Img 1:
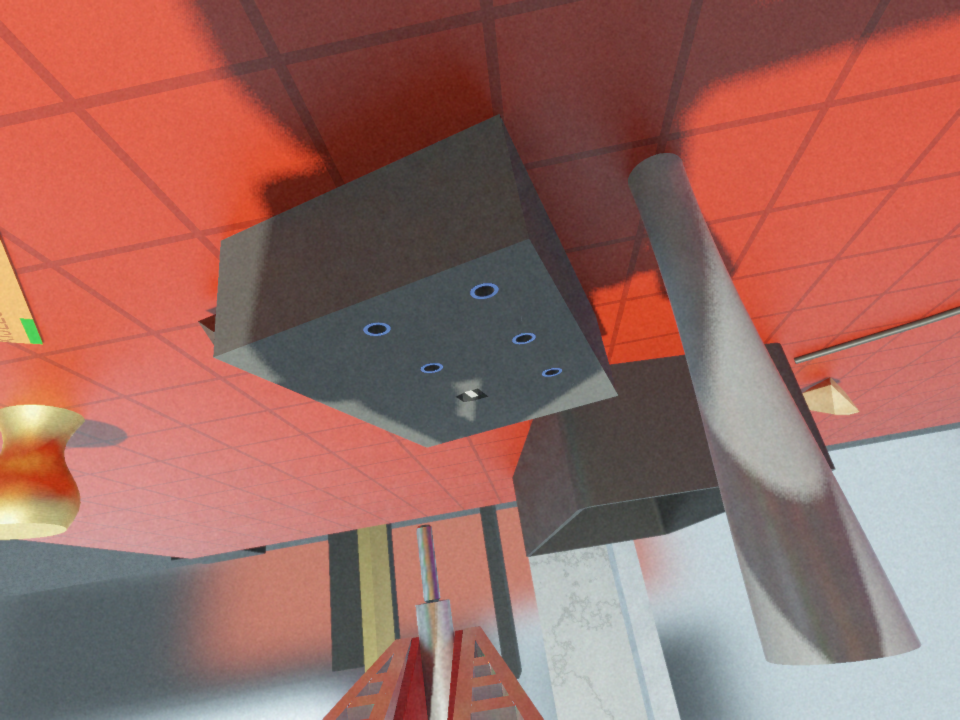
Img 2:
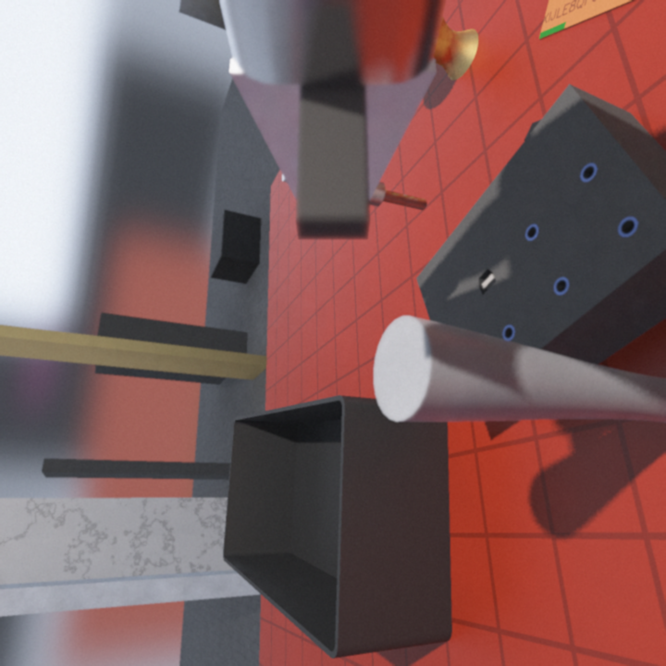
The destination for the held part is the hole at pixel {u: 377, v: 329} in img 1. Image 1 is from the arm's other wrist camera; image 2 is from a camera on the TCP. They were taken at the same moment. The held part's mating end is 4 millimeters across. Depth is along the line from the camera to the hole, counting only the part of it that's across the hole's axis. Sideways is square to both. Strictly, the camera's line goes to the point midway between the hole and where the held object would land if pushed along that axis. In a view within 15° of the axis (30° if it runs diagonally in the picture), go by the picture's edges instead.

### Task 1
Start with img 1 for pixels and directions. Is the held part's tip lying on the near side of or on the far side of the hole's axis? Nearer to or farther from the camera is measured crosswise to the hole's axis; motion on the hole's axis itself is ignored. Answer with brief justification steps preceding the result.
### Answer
Img 1: tip at (423, 525), hole at (377, 329)
Img 2: tip at (425, 205), hole at (588, 172)
Let g be the gap along the axis, d the offset away from img 1's camera, and s the offset to the right in img 1
s ≈ 6.5 mm
In img 1 it looks 50.5 mm out along the axis: 0.87 g + 0.49 d - 0.01 s = 50.5
In img 2 it looks 28.4 mm across the axis (down is positive): 0.64 d + 0.77 s = 28.4
Solving: g = 37.5 mm, d = 36.6 mm
So: Far side

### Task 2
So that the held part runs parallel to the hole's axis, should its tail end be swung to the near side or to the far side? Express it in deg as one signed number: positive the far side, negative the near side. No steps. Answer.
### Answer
-4

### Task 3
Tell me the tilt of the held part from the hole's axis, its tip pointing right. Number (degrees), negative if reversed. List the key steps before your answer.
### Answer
Tip at (423, 525)
30 mm back along its center line: (439, 657)
If it were straight, that would be at (437, 658)
The difference has a component of 1.9 px right
At about 4.35 px/mm, that's 1.9 / 4.35 = 0.4 mm
Its tail end leans asin(0.4 / 30) = 1° that way, so its tip points left
So: -1
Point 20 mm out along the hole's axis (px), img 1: (383, 413)
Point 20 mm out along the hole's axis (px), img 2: (543, 155)
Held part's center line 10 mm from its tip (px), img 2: (400, 199)
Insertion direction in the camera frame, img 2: [0.91, 0.13, 0.40]
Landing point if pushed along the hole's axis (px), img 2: (505, 228)
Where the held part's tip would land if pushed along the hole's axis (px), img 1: (409, 389)

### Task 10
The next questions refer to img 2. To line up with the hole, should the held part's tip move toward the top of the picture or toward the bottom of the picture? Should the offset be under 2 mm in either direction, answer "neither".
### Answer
Up
